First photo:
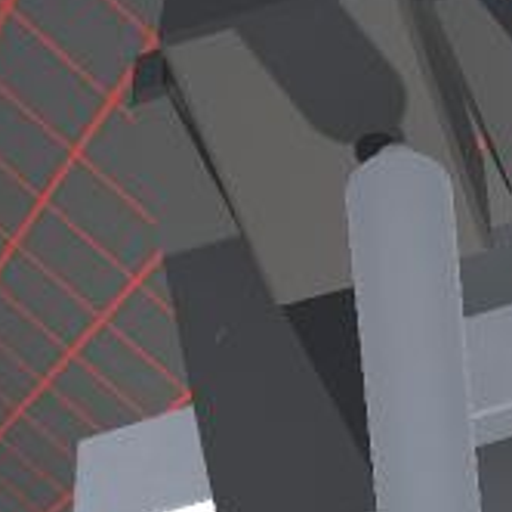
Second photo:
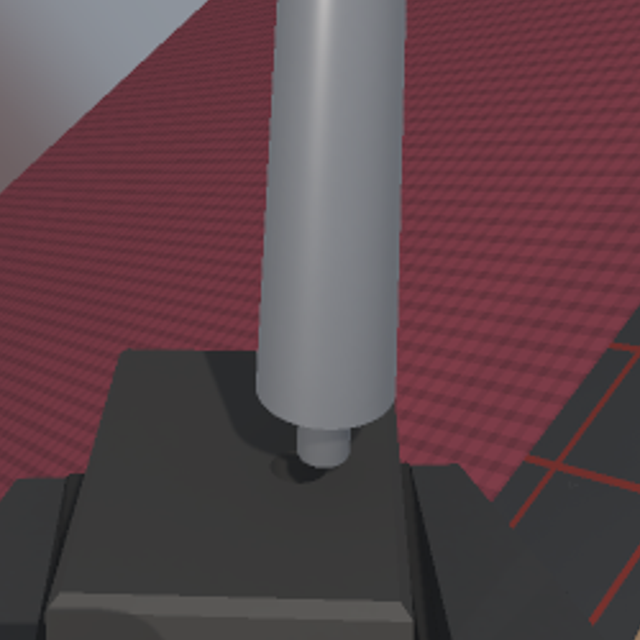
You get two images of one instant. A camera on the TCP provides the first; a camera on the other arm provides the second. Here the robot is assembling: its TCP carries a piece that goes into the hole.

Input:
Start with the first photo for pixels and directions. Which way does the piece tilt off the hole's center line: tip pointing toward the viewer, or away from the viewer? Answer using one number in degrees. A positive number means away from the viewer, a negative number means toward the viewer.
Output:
-3
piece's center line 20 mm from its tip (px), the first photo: (409, 307)
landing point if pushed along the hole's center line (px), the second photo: (322, 470)
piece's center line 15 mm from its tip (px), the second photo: (331, 257)
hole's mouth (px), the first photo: (376, 150)
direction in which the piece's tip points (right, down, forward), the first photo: [-0.09, -0.57, 0.82]
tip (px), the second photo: (323, 452)
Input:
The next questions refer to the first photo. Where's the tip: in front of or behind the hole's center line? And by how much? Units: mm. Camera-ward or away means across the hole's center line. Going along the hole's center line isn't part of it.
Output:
0 mm
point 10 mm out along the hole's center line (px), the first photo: (377, 215)
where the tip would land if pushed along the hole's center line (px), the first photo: (395, 150)
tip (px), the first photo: (395, 159)
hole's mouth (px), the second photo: (299, 466)
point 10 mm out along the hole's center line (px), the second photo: (300, 336)
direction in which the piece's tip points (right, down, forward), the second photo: [-0.02, 0.94, 0.35]
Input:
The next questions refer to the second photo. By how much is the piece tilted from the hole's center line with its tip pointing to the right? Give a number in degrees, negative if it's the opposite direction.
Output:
-1
